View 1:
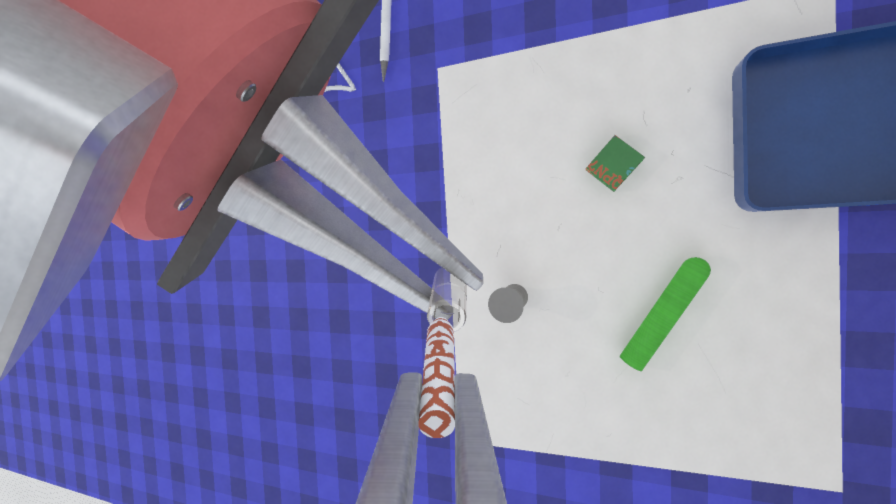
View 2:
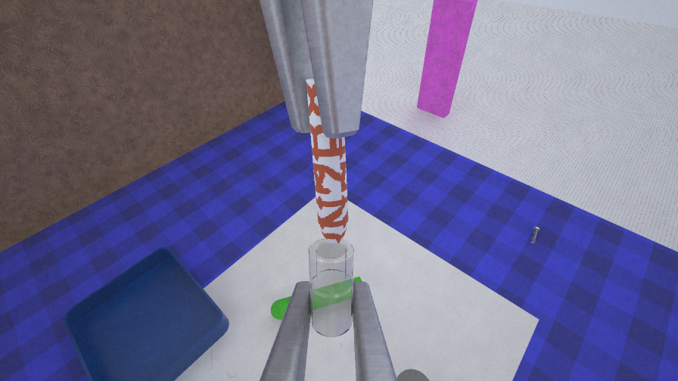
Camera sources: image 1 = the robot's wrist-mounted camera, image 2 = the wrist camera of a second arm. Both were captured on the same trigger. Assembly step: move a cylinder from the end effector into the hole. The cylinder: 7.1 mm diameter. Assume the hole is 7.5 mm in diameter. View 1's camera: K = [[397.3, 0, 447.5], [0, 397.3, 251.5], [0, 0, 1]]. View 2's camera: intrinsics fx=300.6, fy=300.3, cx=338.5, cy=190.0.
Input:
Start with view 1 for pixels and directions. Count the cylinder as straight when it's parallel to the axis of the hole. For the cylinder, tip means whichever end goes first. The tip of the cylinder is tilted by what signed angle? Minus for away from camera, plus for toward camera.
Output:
-2°
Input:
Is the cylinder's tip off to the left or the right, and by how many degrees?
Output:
The left, 3°
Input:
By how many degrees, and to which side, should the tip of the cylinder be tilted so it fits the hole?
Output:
3° to the right
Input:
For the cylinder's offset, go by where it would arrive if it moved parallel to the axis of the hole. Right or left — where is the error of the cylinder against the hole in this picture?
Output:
Left
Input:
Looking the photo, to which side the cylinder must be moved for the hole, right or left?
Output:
Right
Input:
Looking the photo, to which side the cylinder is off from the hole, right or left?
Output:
Left
